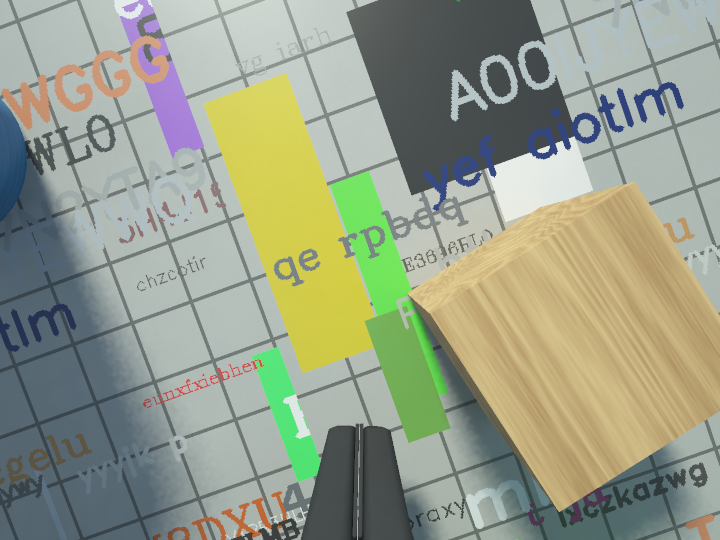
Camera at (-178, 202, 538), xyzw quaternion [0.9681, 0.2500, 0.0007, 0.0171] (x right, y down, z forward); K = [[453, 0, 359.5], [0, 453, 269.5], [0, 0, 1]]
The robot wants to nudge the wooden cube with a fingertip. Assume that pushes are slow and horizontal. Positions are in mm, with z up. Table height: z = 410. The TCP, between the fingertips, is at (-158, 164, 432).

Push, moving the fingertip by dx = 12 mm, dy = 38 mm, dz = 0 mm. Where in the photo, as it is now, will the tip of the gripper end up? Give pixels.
(481, 322)

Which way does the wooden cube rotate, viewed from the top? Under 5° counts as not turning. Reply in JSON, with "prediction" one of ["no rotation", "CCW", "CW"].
{"prediction": "CW"}

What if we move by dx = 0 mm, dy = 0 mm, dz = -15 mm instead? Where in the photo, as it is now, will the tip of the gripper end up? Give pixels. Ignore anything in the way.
(359, 414)

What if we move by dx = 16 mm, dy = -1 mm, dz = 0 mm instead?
(415, 473)

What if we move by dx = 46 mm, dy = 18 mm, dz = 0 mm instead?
(566, 466)

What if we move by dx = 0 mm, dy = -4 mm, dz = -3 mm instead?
(351, 445)
